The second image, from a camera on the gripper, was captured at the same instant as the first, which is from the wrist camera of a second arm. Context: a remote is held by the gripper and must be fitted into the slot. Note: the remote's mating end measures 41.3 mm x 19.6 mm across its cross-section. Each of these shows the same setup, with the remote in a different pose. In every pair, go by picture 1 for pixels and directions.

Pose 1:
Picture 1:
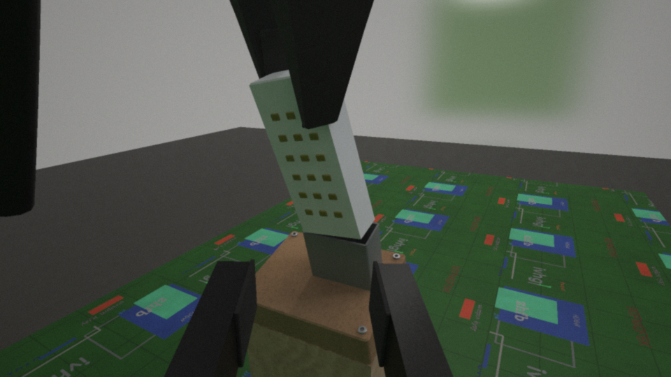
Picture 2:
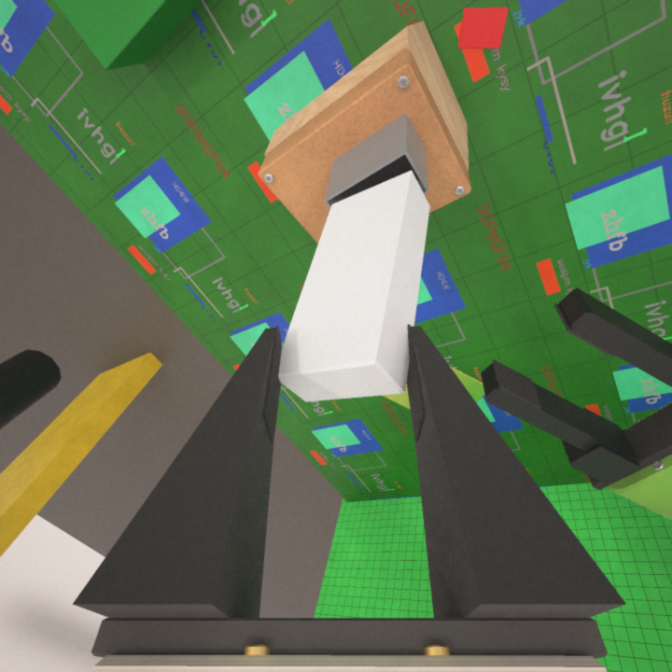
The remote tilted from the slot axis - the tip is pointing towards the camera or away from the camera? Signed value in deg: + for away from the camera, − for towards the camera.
-4
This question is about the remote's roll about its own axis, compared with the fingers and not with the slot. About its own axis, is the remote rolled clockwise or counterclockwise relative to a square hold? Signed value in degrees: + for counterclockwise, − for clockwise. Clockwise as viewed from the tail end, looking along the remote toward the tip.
32
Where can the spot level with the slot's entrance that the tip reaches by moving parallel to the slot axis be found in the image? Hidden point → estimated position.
(339, 230)

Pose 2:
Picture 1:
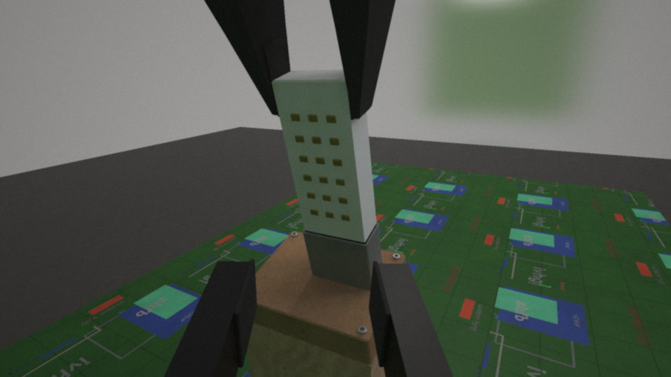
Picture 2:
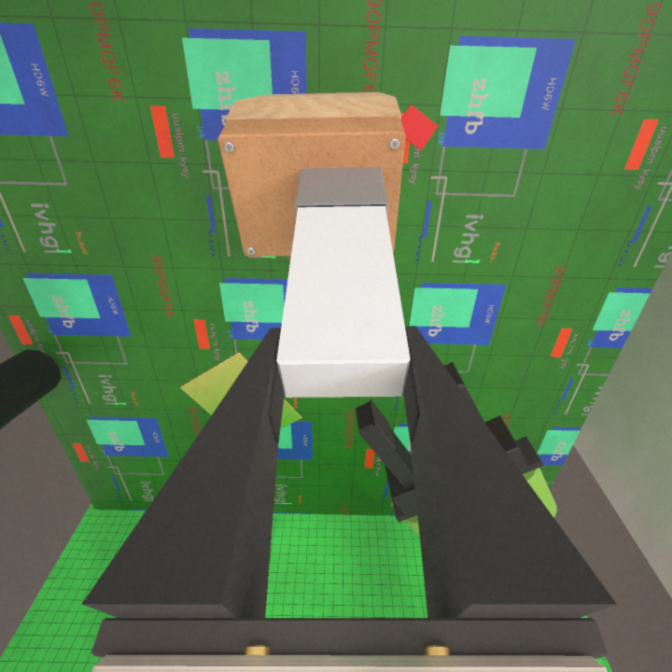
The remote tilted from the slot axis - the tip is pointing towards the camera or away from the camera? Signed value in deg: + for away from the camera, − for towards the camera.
0
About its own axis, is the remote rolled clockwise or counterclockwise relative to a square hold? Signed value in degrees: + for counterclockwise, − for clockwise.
0
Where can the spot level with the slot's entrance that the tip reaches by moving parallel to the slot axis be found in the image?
(340, 227)

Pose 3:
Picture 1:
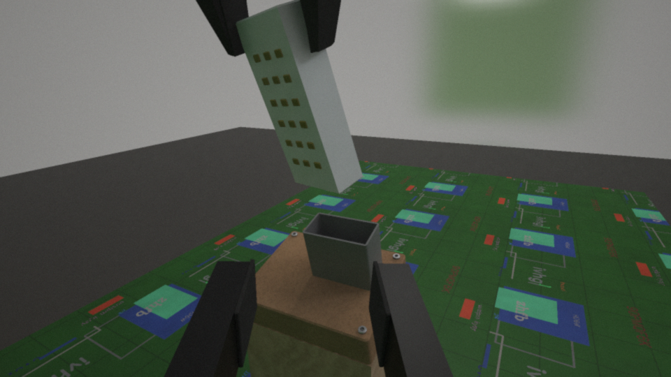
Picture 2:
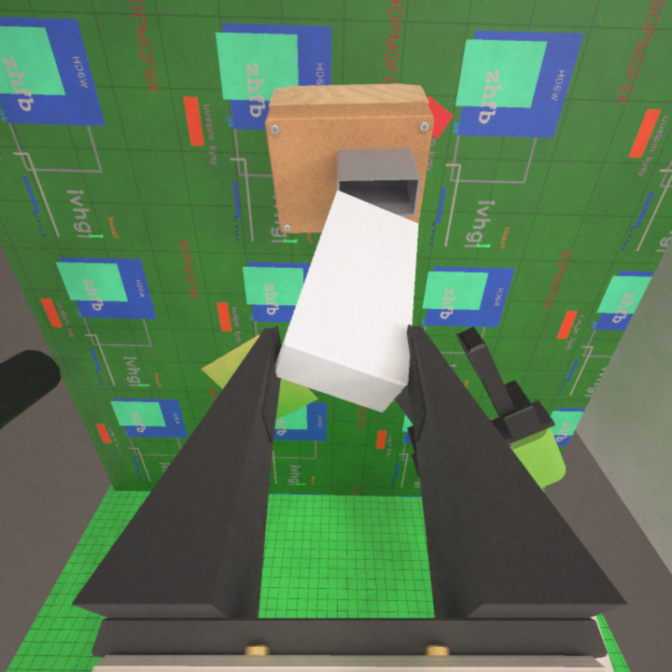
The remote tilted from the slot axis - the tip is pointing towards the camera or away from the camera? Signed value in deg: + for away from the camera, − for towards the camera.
-5
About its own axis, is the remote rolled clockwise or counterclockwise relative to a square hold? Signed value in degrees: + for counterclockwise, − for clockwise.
-20
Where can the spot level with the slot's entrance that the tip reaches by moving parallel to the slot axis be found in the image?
(334, 222)

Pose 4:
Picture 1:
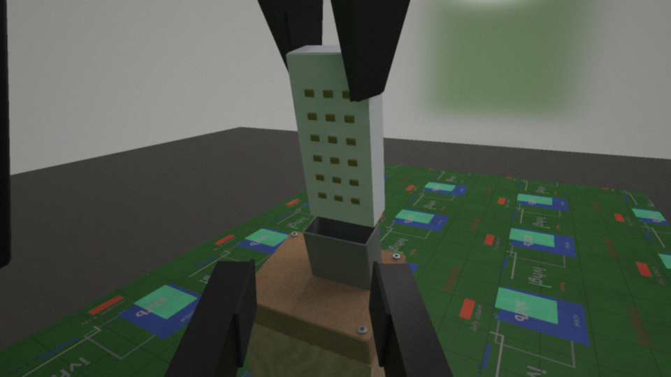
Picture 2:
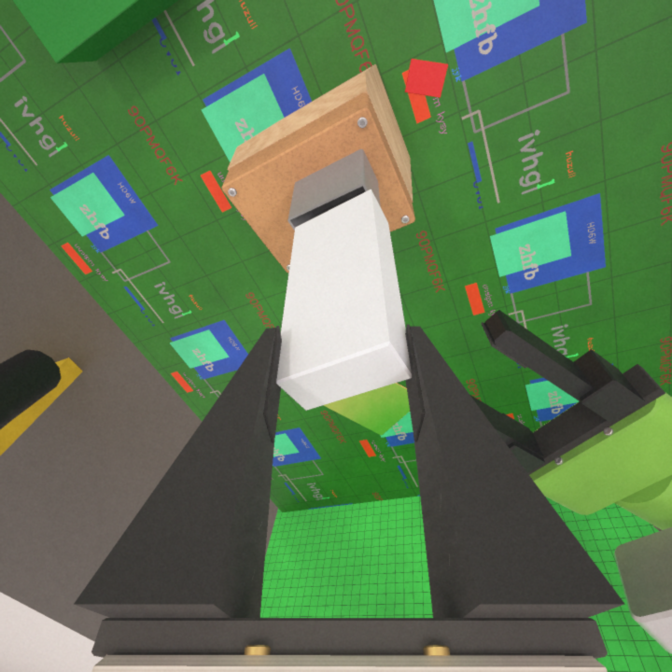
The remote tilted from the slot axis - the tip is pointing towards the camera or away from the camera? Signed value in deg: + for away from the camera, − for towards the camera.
0
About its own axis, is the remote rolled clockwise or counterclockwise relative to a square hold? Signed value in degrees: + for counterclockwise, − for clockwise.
28
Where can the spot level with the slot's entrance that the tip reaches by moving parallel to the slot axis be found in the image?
(349, 227)
